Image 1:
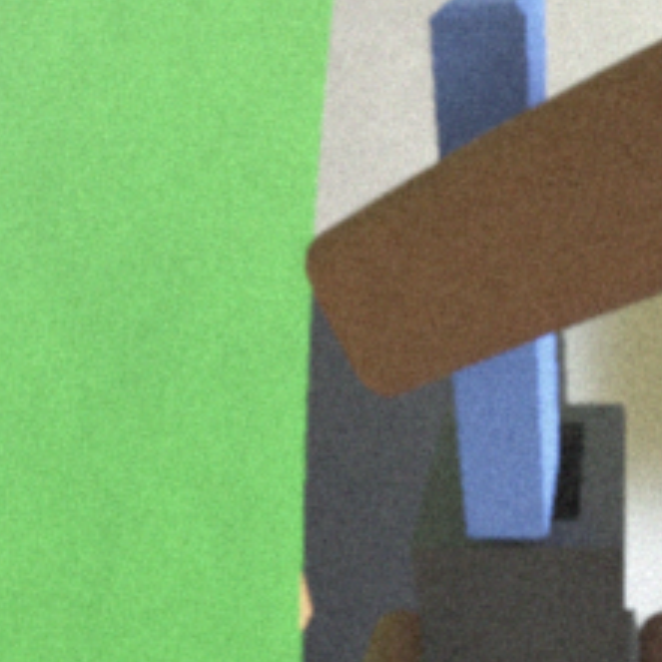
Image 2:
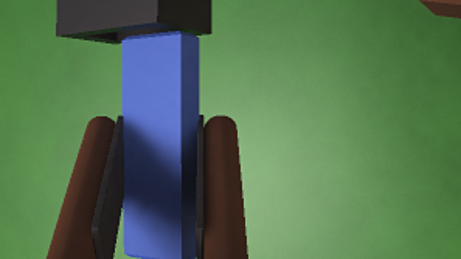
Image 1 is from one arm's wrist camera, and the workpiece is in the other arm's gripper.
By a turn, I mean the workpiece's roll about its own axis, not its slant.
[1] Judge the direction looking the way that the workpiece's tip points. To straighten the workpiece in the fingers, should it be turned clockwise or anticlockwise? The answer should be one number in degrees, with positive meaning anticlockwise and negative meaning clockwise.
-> -31
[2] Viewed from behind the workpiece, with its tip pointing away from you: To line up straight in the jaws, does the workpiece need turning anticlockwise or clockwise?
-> Clockwise
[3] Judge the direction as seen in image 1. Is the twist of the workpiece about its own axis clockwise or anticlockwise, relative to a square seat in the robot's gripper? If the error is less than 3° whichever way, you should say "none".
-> Anticlockwise
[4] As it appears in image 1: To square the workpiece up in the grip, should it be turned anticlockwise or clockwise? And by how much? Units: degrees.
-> Clockwise, 31°
